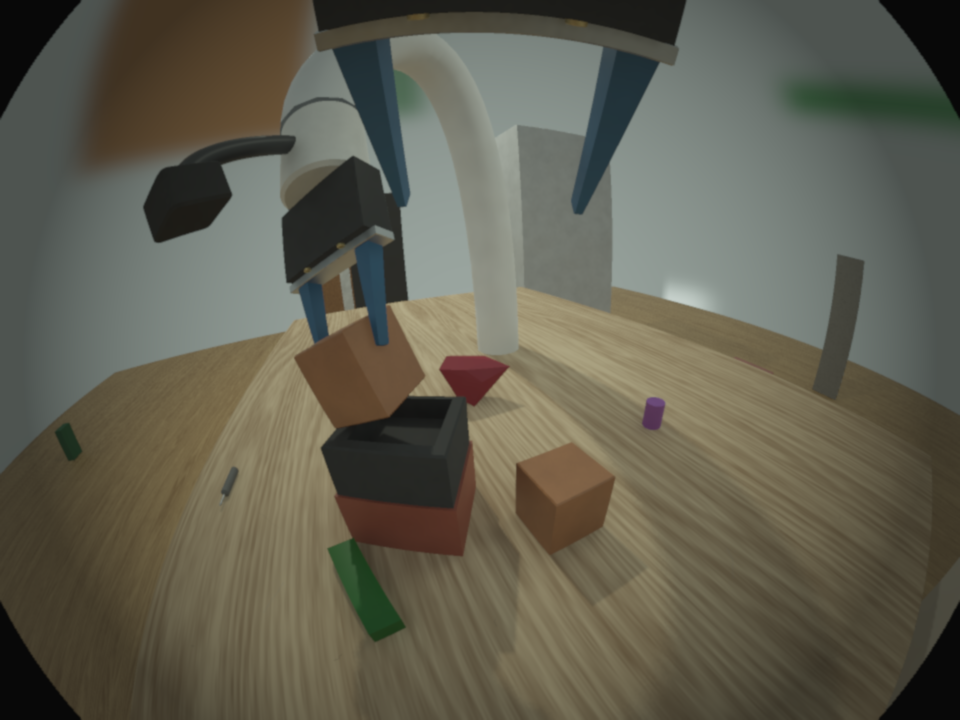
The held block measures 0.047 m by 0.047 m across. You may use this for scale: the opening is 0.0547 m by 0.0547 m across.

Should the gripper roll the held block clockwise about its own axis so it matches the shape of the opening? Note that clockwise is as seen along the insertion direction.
No
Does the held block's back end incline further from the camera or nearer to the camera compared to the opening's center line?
Further
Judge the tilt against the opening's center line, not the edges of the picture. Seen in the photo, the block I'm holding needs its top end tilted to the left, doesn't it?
No
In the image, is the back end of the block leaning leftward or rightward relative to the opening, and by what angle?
Leftward, 18°
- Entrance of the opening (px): (402, 418)
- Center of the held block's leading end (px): (380, 403)
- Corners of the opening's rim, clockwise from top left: (379, 397), (452, 399), (434, 445), (346, 439)
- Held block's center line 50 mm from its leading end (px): (341, 331)
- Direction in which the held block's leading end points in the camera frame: [0.40, 0.87, 0.28]
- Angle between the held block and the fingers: 22 degrees
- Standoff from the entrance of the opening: 0.0125 m
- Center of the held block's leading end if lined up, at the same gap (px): (399, 401)
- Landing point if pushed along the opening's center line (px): (384, 420)
